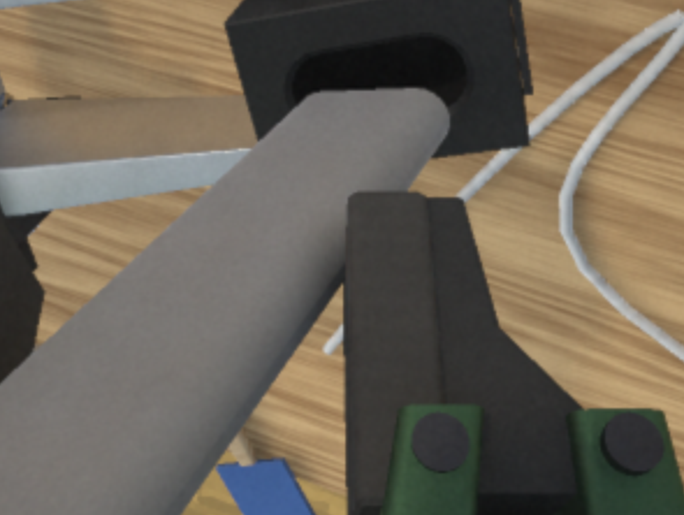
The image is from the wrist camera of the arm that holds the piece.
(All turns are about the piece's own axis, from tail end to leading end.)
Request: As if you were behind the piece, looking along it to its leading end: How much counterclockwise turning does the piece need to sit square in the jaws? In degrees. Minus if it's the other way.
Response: -14
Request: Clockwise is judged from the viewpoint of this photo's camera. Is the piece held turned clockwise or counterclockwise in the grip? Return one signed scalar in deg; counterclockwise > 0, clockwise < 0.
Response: 14
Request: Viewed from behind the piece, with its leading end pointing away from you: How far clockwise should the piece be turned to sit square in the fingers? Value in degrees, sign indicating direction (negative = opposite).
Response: 14
